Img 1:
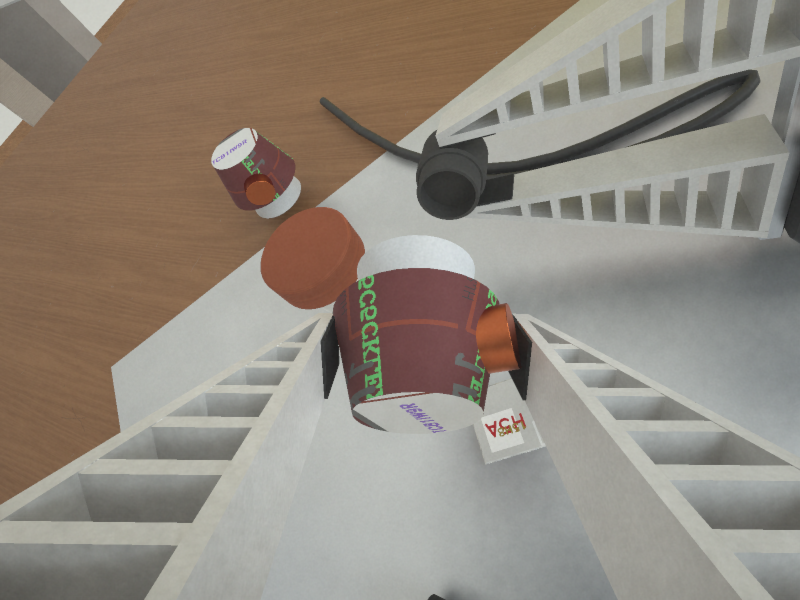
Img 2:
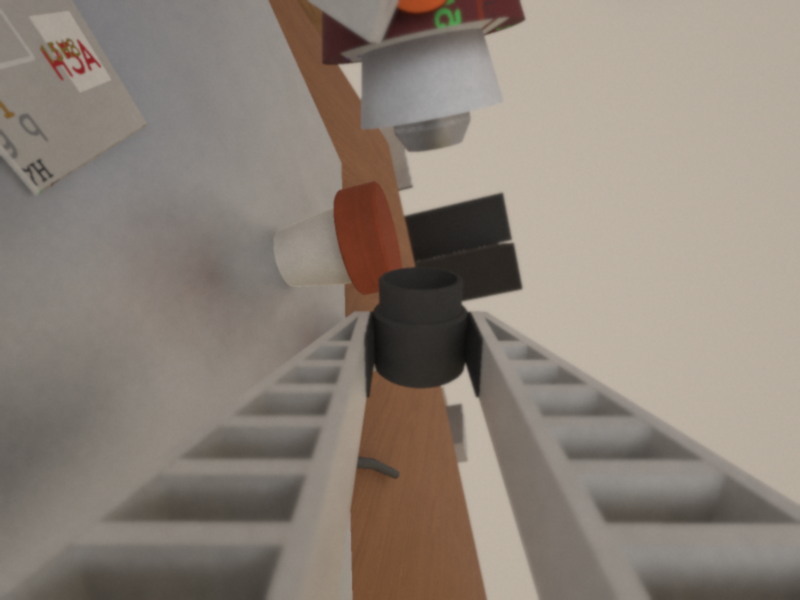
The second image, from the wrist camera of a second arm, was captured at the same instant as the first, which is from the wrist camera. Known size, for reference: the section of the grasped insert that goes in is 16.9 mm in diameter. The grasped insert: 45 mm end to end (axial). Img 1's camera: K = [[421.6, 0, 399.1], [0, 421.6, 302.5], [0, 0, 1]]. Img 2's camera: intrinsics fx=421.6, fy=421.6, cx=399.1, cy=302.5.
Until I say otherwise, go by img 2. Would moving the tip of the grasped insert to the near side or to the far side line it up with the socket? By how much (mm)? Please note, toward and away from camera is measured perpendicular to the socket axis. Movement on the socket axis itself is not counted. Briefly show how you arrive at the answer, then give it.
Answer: Img 2: tip at (434, 145), socket at (420, 277)
Img 1: tip at (415, 255), socket at (447, 195)
Let g be the gap along the axis, d the offset away from img 2's camera, and s the offset to the right in img 2
s ≈ 2.7 mm
In img 2 it looks 29.9 mm out along the axis: 0.96 g + 0.29 d = 29.9
In img 1 it looks -5.7 mm across the axis (right is positive): -0.92 d - 0.4 s = -5.7
Solving: g = 29.6 mm, d = 5.0 mm
So: near side, 5.0 mm
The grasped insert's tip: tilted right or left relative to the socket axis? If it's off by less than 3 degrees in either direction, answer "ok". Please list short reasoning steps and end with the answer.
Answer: Tip at (434, 145)
20 mm back along its center line: (421, 44)
If it were straight, that would be at (437, 44)
The difference has a component of 16.2 px left
At about 4.81 px/mm, that's 16.2 / 4.81 = 3.4 mm
Its back end leans asin(3.4 / 20) = 10° that way, so its tip points right
So: right
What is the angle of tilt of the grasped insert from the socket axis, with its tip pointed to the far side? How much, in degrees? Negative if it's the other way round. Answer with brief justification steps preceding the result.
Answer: If it were straight, the grasped insert would be seen about 90° from end-on
It's seen about 83° from end-on
Its back end leans 90 - 83 = 7° to the near side, so its tip points to the far side
So: +7
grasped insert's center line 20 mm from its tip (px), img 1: (416, 317)
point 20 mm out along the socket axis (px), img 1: (439, 236)
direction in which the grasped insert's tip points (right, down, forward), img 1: [0.01, -0.84, 0.54]
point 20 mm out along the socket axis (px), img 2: (421, 192)
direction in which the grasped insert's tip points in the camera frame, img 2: [0.18, 0.88, 0.44]
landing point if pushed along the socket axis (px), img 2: (431, 272)
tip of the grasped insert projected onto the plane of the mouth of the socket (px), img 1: (430, 191)
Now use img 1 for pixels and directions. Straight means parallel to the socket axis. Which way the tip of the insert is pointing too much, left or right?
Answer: It points too much to the left.
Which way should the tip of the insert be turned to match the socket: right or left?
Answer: Right
